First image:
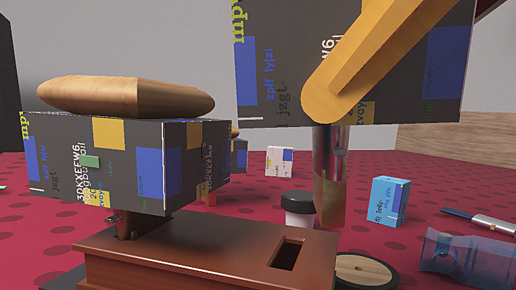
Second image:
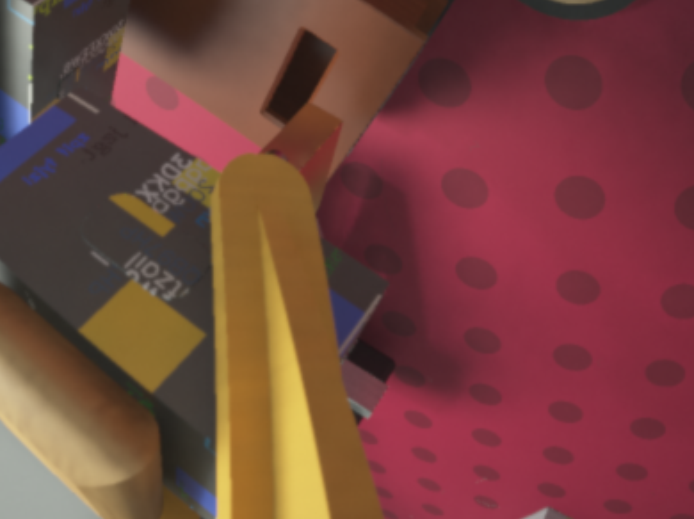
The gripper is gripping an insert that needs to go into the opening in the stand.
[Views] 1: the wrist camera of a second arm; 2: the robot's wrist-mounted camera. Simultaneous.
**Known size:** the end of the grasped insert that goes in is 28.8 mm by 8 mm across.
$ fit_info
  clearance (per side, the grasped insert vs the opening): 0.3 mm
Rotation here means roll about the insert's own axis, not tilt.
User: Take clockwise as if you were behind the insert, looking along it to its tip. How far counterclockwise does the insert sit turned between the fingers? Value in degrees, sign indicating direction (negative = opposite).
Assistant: 12.8

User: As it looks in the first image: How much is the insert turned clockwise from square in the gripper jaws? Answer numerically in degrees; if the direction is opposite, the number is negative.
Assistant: -12.8
